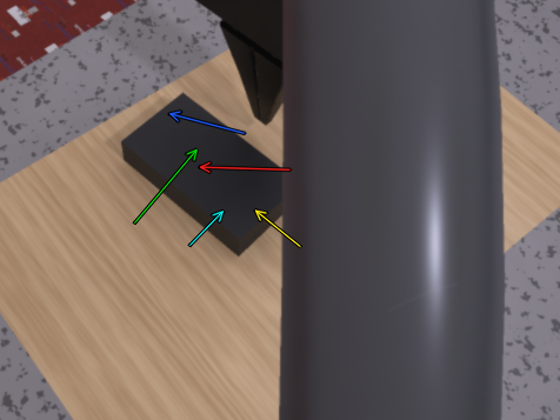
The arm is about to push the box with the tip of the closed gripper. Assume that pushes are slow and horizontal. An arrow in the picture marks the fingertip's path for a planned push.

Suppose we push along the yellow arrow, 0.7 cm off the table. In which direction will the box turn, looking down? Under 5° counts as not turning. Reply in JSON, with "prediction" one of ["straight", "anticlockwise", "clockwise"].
{"prediction": "straight"}
